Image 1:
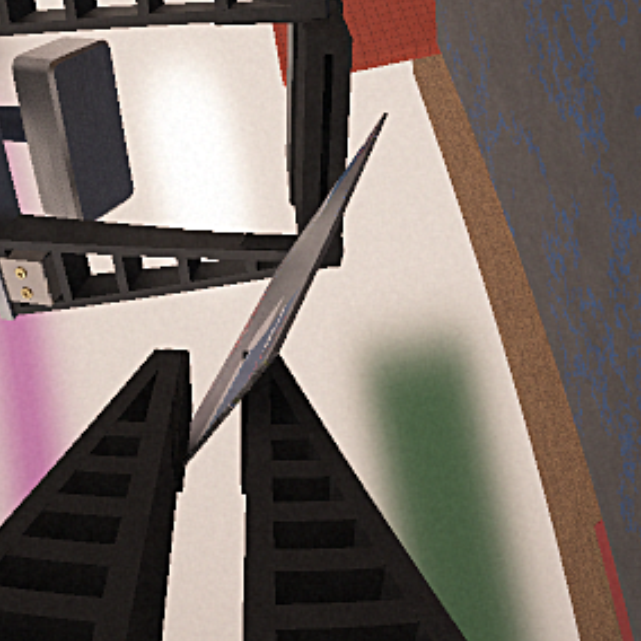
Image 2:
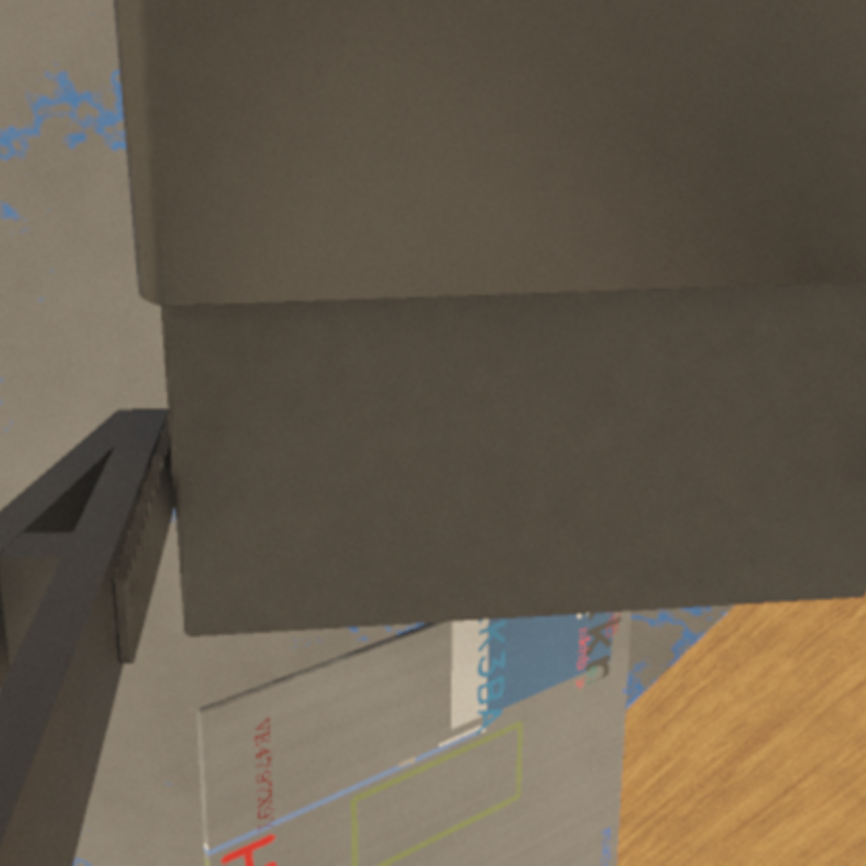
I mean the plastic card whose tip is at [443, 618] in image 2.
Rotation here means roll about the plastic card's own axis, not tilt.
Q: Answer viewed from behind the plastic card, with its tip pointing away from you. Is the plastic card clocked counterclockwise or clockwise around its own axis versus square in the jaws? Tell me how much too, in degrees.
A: clockwise, 28°

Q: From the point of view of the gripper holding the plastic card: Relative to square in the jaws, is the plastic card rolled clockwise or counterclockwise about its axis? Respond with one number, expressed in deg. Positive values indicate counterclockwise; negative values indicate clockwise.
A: -28
